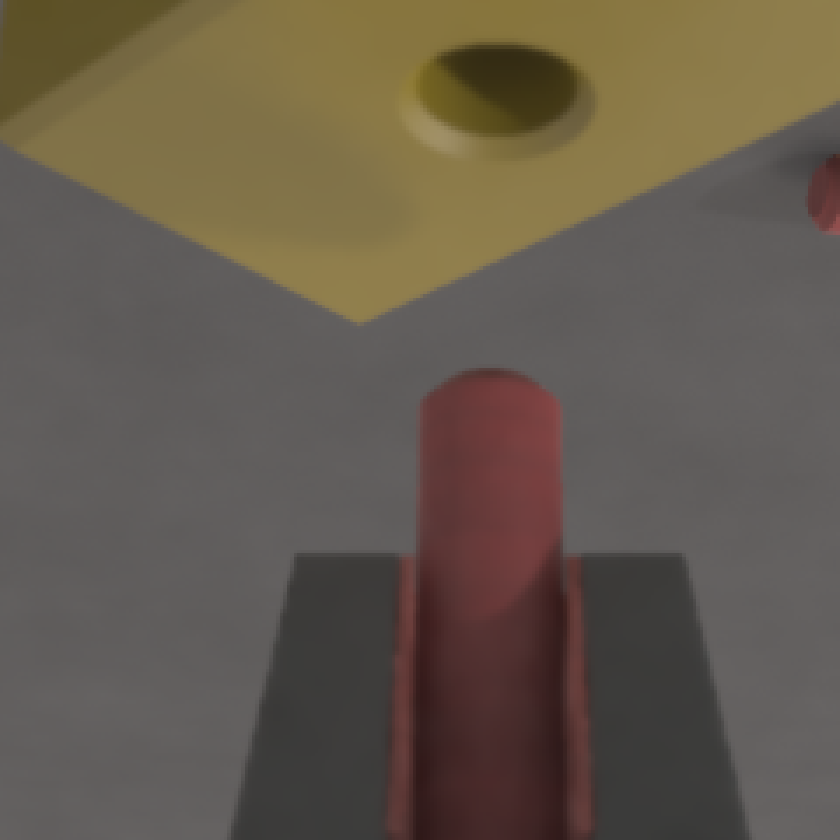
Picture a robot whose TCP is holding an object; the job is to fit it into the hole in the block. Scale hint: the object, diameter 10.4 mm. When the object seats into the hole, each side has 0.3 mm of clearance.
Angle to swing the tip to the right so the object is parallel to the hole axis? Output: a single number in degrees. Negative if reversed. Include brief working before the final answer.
Tip at (489, 390)
30 mm back along its center line: (489, 789)
If it were straight, that would be at (489, 789)
The difference has a component of 0.0 px to the right
At about 14.78 px/mm, that's 0.0 / 14.78 = 0.0 mm
Its rear end leans asin(0.0 / 30) = 0° that way
Answer: 0

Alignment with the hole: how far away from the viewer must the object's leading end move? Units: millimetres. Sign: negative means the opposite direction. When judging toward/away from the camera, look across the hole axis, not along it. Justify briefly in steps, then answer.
Tip at (489, 390), hole at (497, 105)
Gap along the axis ≈ 13.3 mm
Pushed straight in, it lands at (489, 231)
Its miss has a component of 125.5 px away from the viewer
Scale that way ≈ 7.88 px/mm
Offset = 125.5 / 7.88 = 15.9 mm
Answer: -15.9

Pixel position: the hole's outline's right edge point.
(578, 105)

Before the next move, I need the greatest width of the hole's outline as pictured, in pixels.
162 px

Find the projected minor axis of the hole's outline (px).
96 px

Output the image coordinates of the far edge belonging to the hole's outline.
(497, 151)

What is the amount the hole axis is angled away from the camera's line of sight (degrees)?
55°

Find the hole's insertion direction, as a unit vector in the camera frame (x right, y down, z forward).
[0.00, -0.94, 0.34]

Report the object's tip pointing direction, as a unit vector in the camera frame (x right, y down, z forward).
[0.00, -0.94, 0.34]
